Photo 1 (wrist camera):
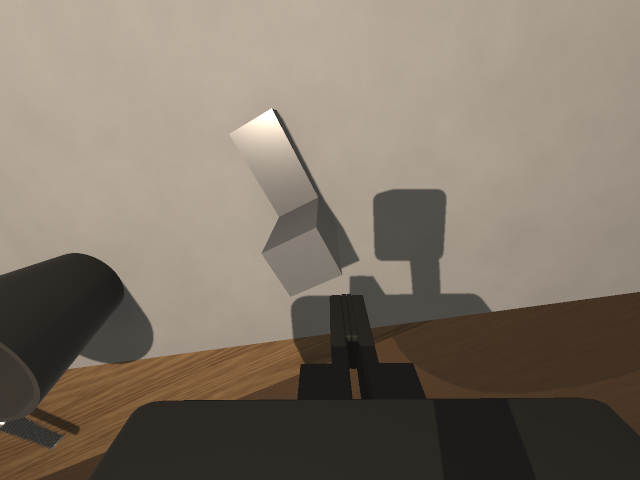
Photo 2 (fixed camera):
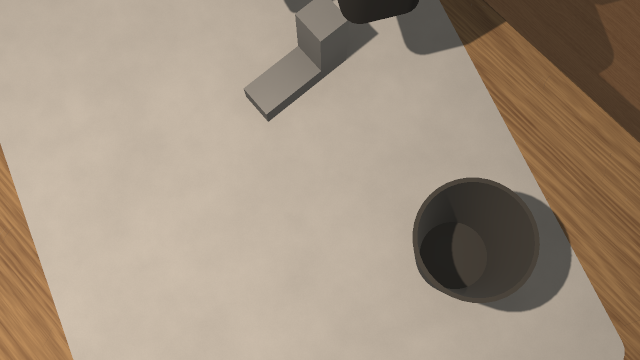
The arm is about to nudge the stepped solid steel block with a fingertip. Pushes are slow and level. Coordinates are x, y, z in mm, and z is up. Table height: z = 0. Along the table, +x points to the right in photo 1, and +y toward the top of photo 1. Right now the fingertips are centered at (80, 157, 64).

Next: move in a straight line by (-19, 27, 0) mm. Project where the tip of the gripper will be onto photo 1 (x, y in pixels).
(307, 261)

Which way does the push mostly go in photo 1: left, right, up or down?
up

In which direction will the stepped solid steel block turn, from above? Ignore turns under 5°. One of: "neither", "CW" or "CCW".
neither

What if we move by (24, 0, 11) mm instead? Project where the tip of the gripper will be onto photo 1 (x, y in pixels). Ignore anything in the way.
(399, 323)

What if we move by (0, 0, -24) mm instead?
(342, 282)
